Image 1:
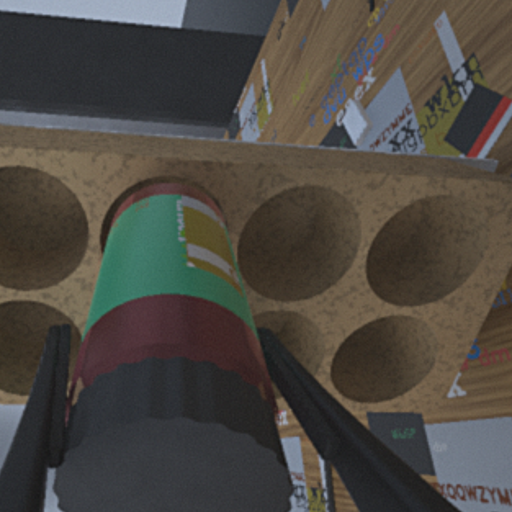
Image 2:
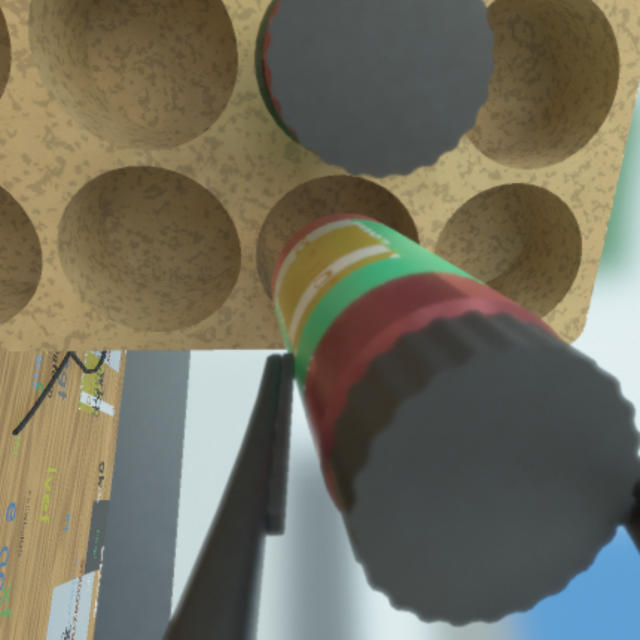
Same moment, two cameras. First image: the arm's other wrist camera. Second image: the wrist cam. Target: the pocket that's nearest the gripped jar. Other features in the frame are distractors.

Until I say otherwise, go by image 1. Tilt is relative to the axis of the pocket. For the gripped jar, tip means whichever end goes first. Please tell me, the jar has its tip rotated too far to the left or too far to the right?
Too far to the right.
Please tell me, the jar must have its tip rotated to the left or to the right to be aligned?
To the left.
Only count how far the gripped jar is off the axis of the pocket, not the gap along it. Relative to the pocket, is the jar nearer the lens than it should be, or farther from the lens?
Nearer
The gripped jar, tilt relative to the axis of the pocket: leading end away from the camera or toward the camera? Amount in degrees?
3° toward
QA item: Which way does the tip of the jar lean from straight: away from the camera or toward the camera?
The tip leans 3° toward the camera.
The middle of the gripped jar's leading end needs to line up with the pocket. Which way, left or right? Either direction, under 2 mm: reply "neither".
neither
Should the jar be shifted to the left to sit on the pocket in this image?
Yes
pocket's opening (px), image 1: (164, 239)
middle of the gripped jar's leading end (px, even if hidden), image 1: (167, 235)
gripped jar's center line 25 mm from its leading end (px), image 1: (168, 273)
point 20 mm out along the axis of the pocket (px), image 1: (171, 262)
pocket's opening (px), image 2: (339, 257)
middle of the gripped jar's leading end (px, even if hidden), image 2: (342, 283)
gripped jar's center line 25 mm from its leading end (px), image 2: (364, 311)
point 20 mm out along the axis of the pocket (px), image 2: (346, 282)
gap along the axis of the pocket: 0.83 cm
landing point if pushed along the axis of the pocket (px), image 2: (340, 273)
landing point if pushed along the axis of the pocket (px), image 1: (164, 227)
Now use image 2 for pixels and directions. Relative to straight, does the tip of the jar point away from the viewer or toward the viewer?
away
